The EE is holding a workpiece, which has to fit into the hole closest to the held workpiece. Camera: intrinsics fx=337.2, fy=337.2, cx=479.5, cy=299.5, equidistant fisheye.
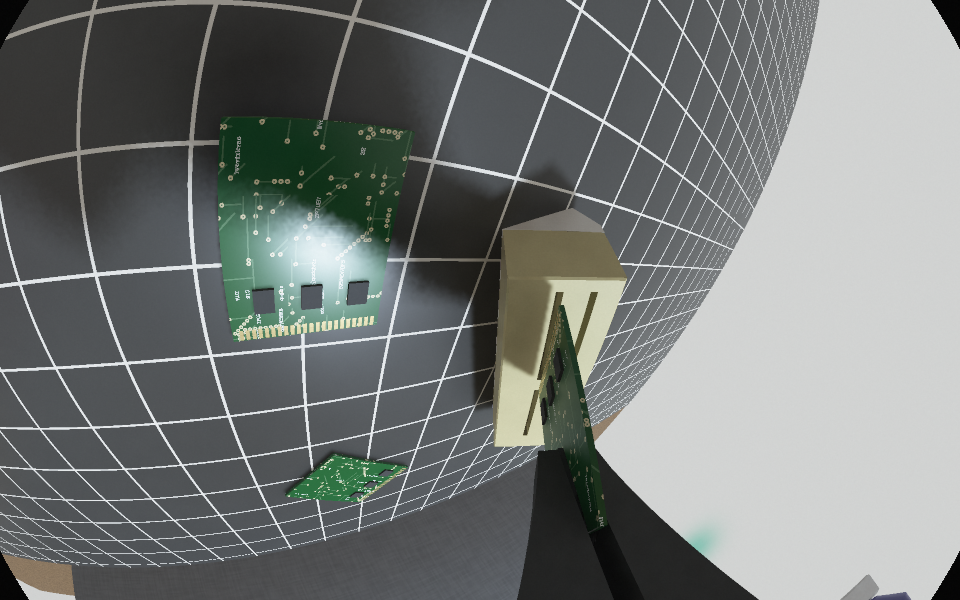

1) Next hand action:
It's lined up and straight, so slide it straight in.
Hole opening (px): [548, 342]
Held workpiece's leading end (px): [549, 354]
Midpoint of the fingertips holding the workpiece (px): [563, 462]
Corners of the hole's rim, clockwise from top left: [555, 292], [563, 292], [542, 380], [536, 380]
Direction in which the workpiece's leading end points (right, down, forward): [0.00, -0.68, 0.73]
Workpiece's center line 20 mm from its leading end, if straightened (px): [557, 404]
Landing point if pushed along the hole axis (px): [547, 342]
